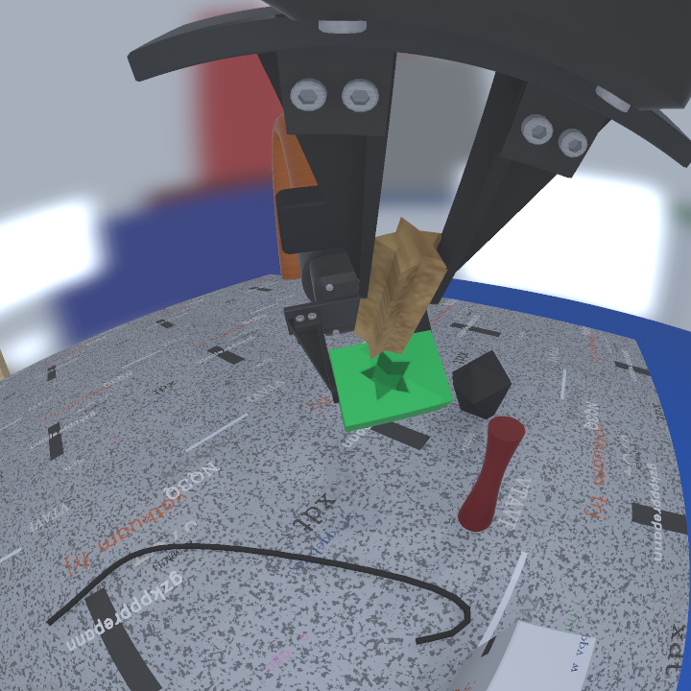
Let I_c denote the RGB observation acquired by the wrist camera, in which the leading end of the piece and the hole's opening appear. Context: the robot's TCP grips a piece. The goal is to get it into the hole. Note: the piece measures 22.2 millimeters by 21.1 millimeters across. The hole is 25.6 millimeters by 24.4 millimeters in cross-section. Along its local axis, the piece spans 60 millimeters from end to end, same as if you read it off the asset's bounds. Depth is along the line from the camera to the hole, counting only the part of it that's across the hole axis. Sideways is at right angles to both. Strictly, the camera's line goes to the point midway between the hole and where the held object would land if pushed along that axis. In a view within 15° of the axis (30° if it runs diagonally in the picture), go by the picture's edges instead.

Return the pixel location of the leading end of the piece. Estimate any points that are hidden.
(380,338)
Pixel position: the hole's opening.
(387,374)
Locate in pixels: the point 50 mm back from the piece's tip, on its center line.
(407,263)
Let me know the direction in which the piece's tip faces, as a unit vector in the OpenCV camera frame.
[-0.07, 0.42, 0.90]
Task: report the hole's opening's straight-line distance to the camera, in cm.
15.3 cm
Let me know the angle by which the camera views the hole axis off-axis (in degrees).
19 deg
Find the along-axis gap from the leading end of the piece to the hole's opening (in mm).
21.6 mm
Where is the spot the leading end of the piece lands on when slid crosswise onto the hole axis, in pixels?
(394,359)
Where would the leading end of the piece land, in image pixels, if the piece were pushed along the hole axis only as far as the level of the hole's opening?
(375,355)
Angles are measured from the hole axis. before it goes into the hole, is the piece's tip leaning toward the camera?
yes
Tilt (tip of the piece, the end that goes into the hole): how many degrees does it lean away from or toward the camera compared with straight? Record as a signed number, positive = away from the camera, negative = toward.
-3°
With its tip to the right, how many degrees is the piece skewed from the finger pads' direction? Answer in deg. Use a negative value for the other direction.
-3
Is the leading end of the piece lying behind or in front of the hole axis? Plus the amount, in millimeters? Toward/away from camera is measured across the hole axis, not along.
behind, 7.0 mm
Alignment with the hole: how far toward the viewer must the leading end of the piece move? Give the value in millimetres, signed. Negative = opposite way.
7.0
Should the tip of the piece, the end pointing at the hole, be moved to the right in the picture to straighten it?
Yes
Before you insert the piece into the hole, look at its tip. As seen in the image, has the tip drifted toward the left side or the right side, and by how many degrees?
The left side, 2 degrees
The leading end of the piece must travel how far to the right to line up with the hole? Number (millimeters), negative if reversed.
9.0
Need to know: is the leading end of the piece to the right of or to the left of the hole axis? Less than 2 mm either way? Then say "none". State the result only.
left
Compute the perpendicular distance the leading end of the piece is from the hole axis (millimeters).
11.4 mm
